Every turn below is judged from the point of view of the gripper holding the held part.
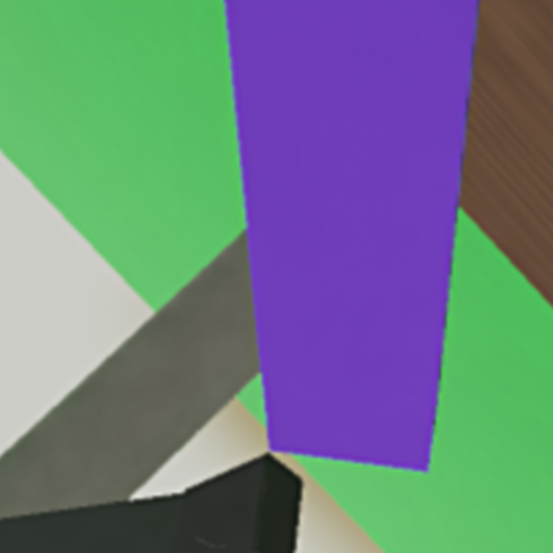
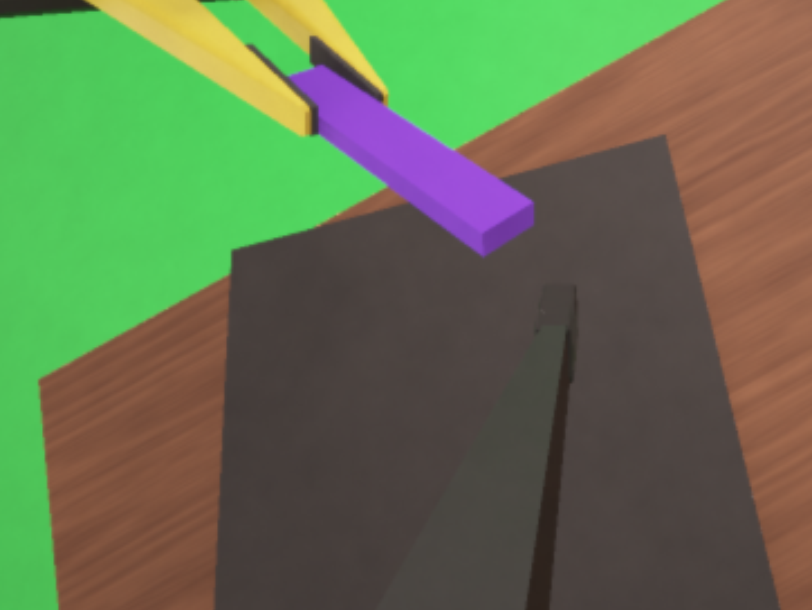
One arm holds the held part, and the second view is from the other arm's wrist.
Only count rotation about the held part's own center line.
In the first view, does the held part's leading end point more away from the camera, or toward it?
away
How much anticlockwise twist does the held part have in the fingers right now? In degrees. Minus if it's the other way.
-9
